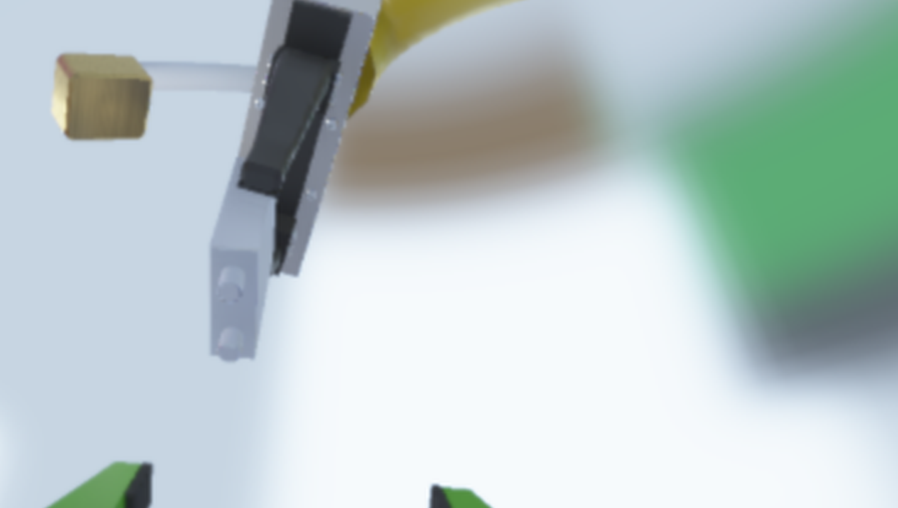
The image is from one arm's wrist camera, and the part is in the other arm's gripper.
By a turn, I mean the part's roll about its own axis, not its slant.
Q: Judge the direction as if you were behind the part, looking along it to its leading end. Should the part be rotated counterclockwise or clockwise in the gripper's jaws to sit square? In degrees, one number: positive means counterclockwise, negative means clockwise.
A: 11
